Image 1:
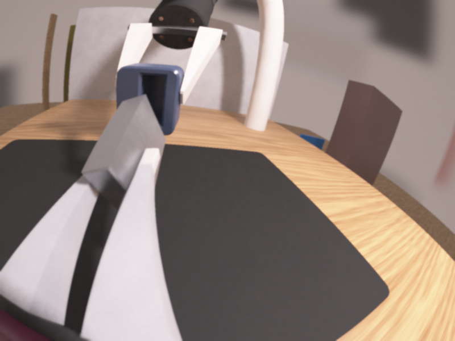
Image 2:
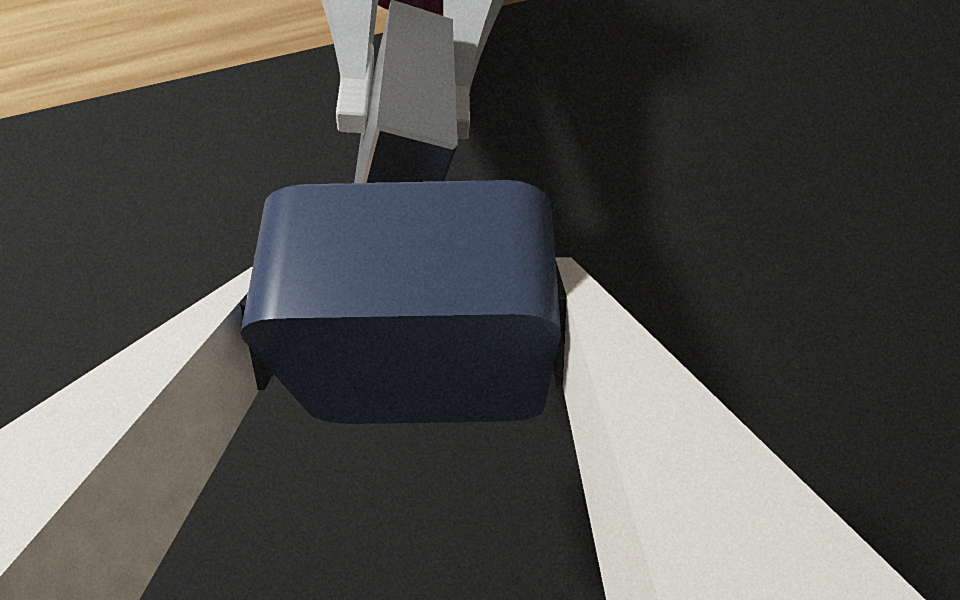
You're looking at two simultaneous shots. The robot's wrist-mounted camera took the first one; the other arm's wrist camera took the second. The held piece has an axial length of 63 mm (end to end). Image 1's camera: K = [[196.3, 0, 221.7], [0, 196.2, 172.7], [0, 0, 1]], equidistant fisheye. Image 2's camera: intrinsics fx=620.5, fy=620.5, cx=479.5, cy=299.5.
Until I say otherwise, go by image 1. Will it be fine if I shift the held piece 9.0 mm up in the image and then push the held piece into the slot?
No. Tilt the held piece's tail end 14° up in the image, pivoting on its tip. Roll it 21° clockwise, as seen from its tail end. Then make that move, and guide it straight in.
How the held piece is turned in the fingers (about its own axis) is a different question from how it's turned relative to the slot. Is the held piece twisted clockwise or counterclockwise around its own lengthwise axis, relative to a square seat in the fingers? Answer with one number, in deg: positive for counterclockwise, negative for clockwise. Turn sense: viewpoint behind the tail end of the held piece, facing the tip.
13
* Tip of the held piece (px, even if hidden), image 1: (145, 120)
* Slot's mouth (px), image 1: (151, 100)
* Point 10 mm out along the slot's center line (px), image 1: (147, 104)
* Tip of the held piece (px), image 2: (396, 205)
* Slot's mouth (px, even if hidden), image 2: (394, 258)
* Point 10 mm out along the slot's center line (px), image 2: (396, 218)
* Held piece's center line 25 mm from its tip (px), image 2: (400, 143)
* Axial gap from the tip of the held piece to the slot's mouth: 19.7 mm
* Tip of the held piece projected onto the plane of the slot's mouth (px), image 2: (391, 279)
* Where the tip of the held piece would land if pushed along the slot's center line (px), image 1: (152, 111)
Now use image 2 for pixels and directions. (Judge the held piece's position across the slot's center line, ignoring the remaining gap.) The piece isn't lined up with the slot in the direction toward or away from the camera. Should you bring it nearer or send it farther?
Nearer
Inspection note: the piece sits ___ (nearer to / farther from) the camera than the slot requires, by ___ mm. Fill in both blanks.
Farther from, 9.0 mm
